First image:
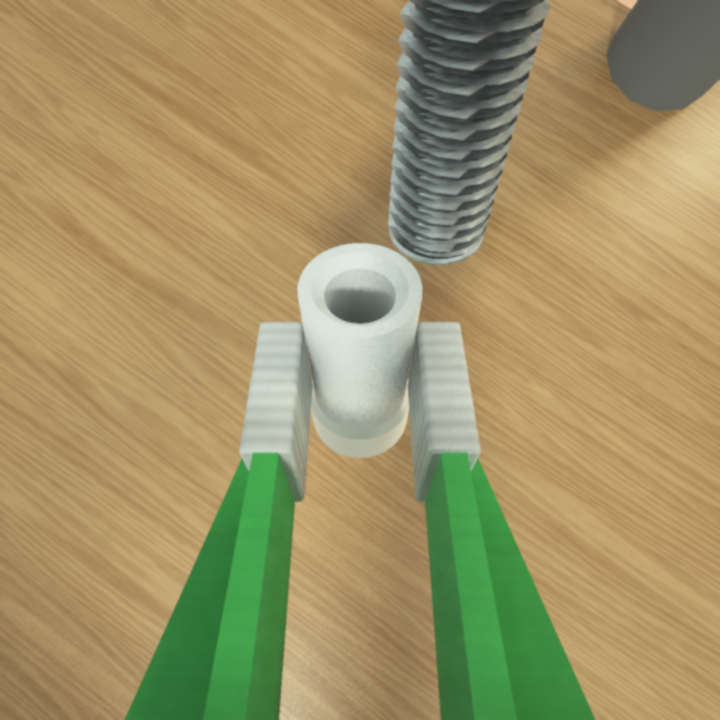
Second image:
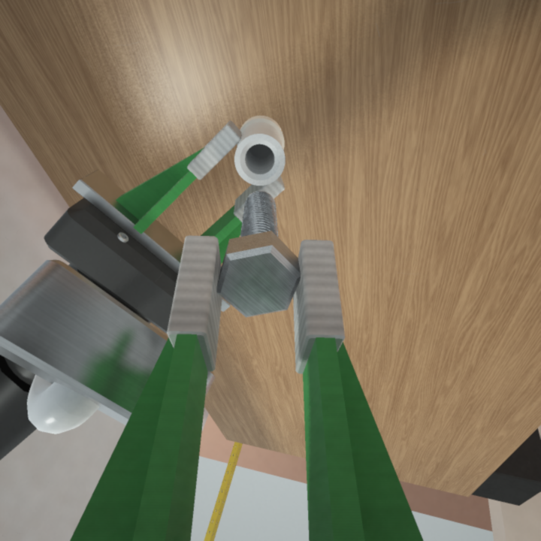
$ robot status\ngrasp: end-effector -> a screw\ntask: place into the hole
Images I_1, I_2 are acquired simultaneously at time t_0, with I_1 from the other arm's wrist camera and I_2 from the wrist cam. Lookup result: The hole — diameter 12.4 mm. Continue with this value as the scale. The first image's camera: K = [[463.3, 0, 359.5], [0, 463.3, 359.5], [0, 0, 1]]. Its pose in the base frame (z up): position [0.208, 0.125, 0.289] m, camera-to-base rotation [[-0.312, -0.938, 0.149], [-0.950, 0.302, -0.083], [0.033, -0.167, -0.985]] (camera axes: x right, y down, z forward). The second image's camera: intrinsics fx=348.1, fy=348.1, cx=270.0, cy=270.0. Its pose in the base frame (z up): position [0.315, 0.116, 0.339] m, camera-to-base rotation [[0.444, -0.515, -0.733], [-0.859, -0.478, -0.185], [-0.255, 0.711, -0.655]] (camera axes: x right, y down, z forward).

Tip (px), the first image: (434, 233)
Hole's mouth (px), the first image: (359, 287)
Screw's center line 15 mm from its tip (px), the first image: (455, 113)
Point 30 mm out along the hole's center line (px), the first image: (359, 110)
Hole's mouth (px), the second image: (259, 160)
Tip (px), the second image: (260, 205)
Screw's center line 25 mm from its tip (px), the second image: (259, 231)
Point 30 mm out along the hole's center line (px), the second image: (258, 181)
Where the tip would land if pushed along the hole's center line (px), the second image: (260, 190)
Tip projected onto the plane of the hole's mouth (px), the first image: (418, 326)
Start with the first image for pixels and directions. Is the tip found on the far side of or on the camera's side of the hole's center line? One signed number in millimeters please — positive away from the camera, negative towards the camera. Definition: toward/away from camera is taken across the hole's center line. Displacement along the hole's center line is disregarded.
-7.2
